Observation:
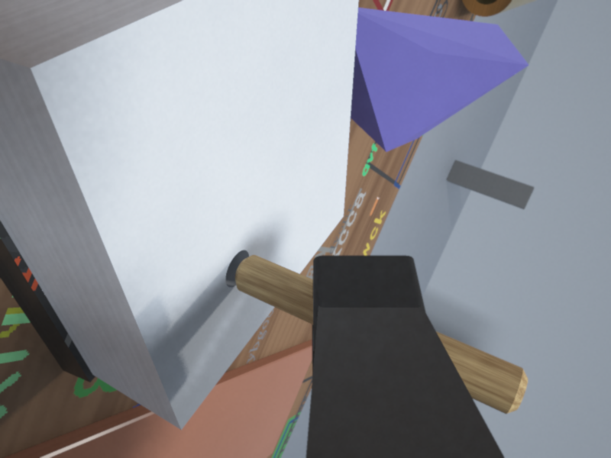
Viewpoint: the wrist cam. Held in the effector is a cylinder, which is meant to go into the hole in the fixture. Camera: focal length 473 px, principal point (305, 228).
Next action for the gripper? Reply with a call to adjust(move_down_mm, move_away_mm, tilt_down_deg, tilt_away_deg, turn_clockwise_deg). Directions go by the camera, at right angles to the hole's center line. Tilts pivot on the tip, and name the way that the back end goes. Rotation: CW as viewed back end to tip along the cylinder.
adjust(0.1, 0.1, 0, 0, 0)
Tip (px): (243, 270)
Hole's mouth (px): (237, 268)
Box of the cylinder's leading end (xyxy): [235, 258, 250, 283]
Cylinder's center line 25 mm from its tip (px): (350, 318)
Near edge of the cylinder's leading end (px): (237, 268)
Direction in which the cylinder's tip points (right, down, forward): [-0.87, -0.33, 0.36]
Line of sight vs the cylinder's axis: 64 deg
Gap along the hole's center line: 1 mm
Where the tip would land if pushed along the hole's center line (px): (237, 268)
